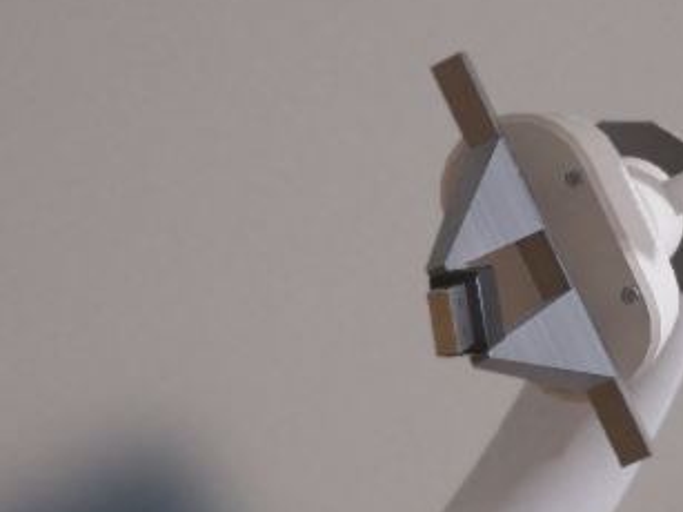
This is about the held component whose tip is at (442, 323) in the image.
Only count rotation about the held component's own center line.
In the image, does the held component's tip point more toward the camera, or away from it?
toward

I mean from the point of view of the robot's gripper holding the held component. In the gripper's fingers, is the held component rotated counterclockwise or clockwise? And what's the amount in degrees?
17° counterclockwise

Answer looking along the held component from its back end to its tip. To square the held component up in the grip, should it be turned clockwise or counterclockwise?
clockwise
